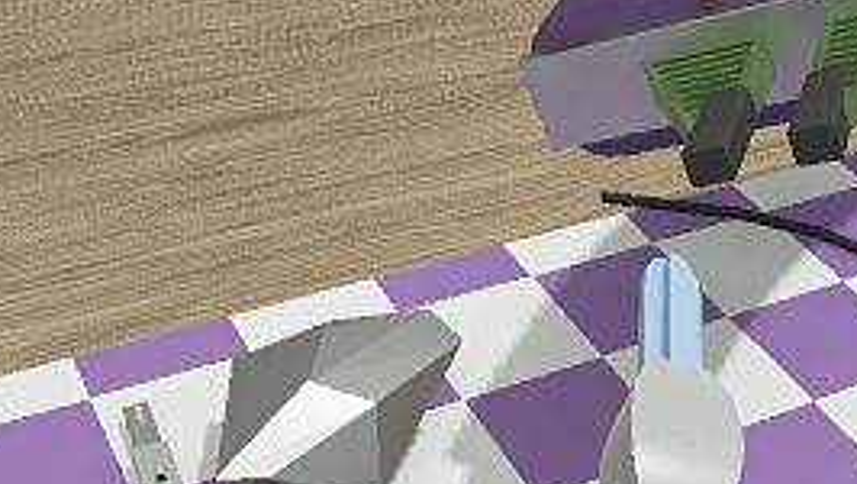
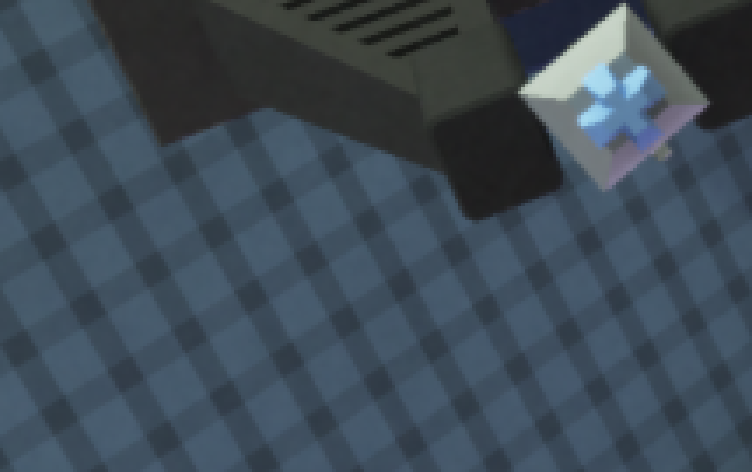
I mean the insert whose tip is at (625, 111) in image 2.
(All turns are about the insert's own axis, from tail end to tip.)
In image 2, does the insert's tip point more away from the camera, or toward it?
toward
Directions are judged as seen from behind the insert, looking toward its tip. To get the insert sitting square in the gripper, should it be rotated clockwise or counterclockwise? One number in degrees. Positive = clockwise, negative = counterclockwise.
-19
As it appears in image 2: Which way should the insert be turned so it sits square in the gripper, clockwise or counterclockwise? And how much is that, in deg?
clockwise, 19 degrees
